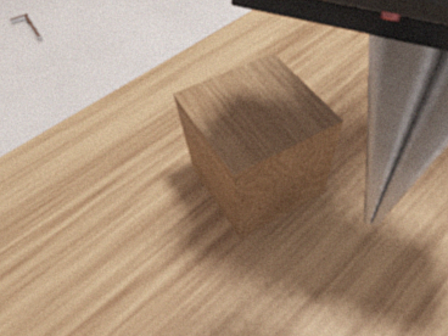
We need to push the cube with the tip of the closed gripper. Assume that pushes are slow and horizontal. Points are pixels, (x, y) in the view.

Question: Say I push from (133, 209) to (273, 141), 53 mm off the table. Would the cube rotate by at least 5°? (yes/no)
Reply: yes
